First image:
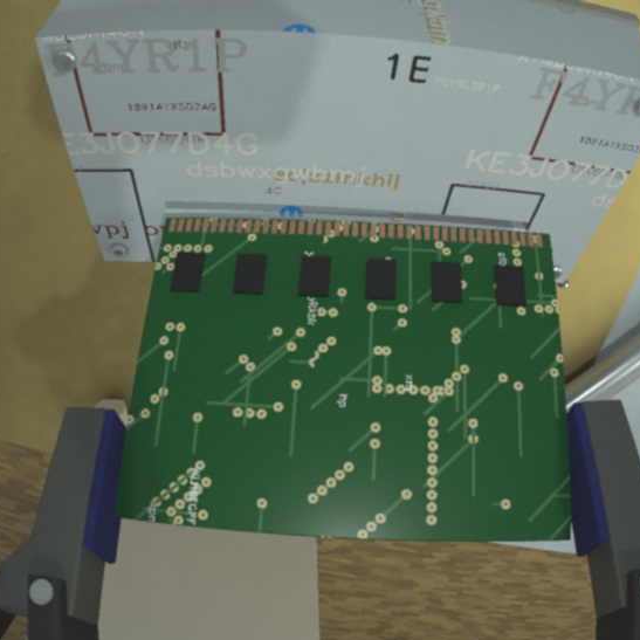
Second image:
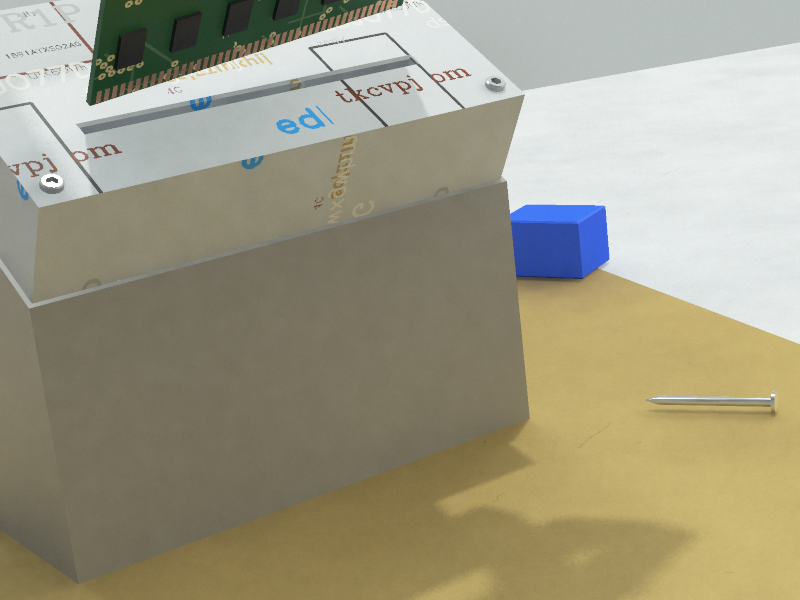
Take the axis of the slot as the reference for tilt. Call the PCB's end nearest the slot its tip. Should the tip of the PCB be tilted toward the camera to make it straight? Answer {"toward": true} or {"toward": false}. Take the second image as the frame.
{"toward": true}
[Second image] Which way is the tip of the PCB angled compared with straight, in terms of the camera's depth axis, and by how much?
Away from the camera, 9°
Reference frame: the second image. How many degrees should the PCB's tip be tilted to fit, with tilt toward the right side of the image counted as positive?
3°
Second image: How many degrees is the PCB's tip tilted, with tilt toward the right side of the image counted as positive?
-3°
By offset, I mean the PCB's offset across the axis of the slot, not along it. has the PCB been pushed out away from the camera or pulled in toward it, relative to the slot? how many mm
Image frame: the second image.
pushed out away from the camera, 4.9 mm
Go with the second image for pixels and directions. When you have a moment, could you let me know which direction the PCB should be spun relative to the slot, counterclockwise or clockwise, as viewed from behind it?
Clockwise
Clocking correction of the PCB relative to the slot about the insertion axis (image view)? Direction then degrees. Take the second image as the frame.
CW 5 deg
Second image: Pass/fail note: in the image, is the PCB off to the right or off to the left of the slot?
Off to the left
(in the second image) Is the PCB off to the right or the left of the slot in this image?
The left
